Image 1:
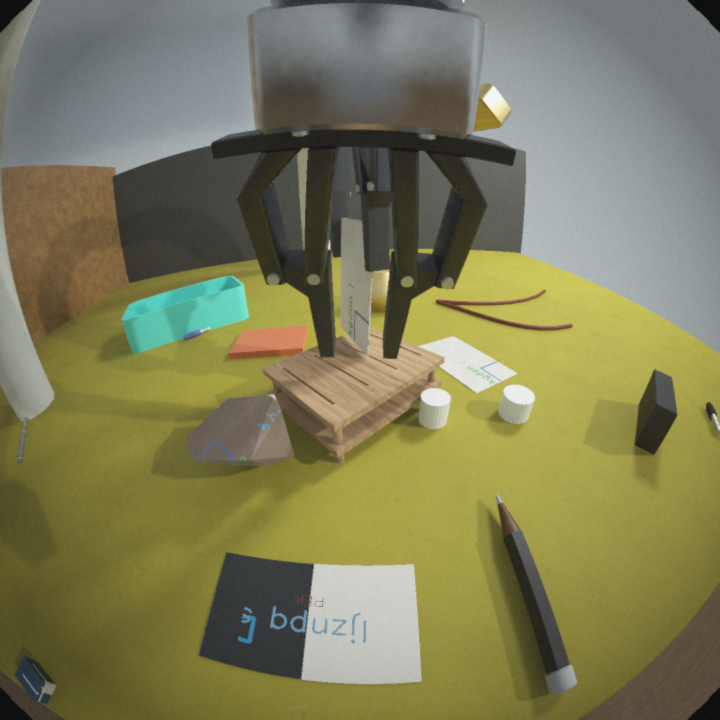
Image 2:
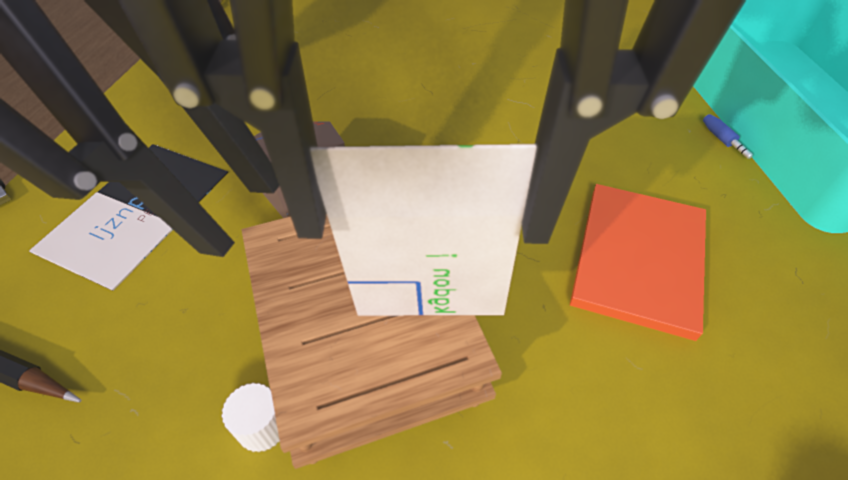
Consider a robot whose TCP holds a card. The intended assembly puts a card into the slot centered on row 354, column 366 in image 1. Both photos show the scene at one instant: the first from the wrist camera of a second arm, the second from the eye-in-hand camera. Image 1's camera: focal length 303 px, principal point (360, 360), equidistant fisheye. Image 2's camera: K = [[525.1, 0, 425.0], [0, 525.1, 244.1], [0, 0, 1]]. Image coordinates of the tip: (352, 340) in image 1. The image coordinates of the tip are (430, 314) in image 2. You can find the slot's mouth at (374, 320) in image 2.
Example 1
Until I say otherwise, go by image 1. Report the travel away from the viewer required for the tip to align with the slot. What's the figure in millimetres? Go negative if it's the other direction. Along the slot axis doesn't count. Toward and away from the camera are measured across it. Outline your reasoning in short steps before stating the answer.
Image 1: tip at (352, 340), slot at (366, 354)
Image 2: tip at (430, 314), slot at (374, 320)
Let g be the gap along the axis, d the offset away from image 1's camera, and s the offset to the right in image 1
s ≈ -9.3 mm
In image 1 it looks 10.9 mm out along the axis: 0.88 g + 0.48 d + 0.01 s = 10.9
In image 2 it looks 20.7 mm across the axis (right is positive): 0.83 d - 0.55 s = 20.7
Solving: g = 2.2 mm, d = 18.8 mm
Final answer: -18.8
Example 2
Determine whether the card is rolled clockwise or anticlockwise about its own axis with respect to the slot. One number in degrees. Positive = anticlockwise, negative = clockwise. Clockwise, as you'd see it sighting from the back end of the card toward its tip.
-20
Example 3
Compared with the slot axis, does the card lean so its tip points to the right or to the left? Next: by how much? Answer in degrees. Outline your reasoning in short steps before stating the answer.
Tip at (352, 340)
50 mm back along its center line: (354, 273)
If it were straight, that would be at (350, 273)
The difference has a component of 4.5 px to the right
At about 1.49 px/mm, that's 4.5 / 1.49 = 3.0 mm
Its back end leans asin(3.0 / 50) = 3° that way, so its tip points to the left
Final answer: 3 degrees left
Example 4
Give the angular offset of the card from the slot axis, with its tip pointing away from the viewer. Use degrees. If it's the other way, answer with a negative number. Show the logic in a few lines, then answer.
If it were straight, the card would be seen about 64° from end-on
It's seen about 64° from end-on
Its back end leans 64 - 64 = 0°
Final answer: 0
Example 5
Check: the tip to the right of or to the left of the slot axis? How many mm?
9.3 mm left
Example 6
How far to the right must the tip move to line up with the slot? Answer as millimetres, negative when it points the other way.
9.3
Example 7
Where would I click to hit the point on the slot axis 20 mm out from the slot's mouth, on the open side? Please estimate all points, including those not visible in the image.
(365, 327)
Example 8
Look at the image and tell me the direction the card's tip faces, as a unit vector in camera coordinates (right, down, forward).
[-0.03, 0.87, 0.50]
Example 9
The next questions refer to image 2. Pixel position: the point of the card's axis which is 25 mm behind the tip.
(428, 279)
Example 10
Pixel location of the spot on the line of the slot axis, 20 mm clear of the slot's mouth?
(370, 291)
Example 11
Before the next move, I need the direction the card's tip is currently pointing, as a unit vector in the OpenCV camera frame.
[0.03, 0.57, 0.82]
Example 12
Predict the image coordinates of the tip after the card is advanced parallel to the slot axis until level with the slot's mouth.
(430, 317)
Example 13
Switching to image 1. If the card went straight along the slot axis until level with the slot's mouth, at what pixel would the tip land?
(353, 342)
